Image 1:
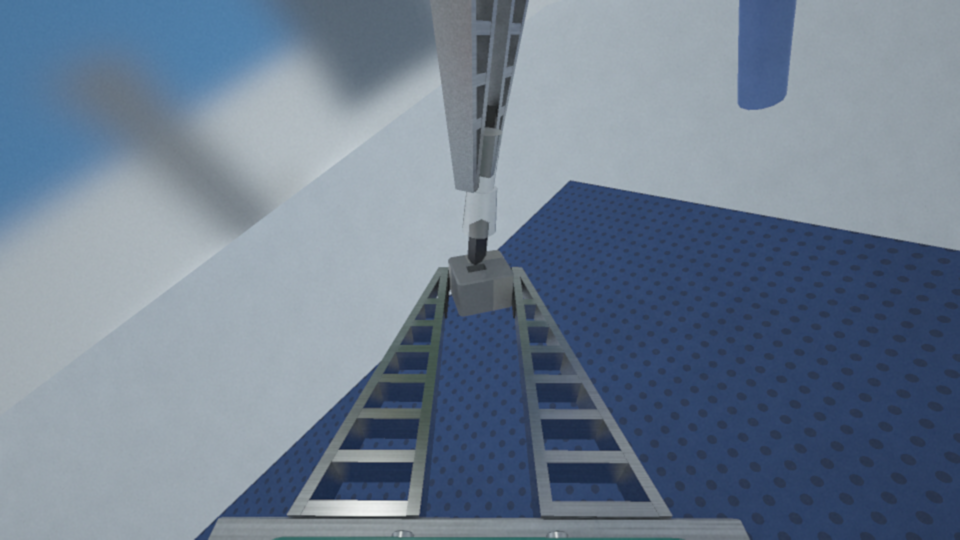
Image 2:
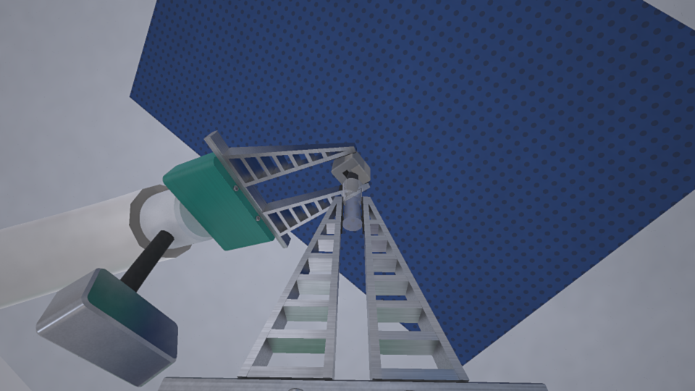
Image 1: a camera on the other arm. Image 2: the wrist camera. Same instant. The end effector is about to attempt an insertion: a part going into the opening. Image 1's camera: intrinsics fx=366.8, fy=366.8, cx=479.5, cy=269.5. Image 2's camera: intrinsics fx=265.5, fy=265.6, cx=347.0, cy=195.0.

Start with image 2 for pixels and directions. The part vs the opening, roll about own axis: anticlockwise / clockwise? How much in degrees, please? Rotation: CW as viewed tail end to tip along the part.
Anticlockwise, 32.0 deg
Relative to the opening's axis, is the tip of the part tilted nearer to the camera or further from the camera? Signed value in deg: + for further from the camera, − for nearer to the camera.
-3.7
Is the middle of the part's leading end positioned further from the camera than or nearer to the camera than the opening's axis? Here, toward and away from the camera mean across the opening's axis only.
Nearer
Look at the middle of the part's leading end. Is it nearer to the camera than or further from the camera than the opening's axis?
Nearer
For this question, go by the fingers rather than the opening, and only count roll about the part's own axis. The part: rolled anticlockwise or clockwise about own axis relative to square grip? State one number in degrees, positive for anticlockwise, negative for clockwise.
-20.7
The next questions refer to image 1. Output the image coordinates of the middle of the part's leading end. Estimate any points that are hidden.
(476, 262)
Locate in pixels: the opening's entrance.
(476, 268)
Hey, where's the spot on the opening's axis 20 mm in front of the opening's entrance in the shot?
(475, 225)
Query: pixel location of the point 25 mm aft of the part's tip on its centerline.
(480, 208)
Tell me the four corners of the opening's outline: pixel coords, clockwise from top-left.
(465, 266), (484, 263), (487, 269), (468, 272)
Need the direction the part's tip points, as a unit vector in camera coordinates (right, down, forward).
[-0.07, 0.82, 0.56]
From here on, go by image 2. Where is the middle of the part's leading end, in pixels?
(352, 173)
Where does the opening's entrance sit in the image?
(347, 175)
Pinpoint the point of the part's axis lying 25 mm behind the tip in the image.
(352, 194)
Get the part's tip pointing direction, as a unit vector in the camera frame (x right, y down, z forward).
[0.02, -0.61, 0.79]
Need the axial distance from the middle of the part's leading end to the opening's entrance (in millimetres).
0.4 mm
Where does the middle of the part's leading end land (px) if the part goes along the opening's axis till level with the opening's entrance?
(352, 173)
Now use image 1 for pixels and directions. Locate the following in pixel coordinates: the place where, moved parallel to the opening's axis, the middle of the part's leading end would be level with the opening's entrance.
(476, 262)
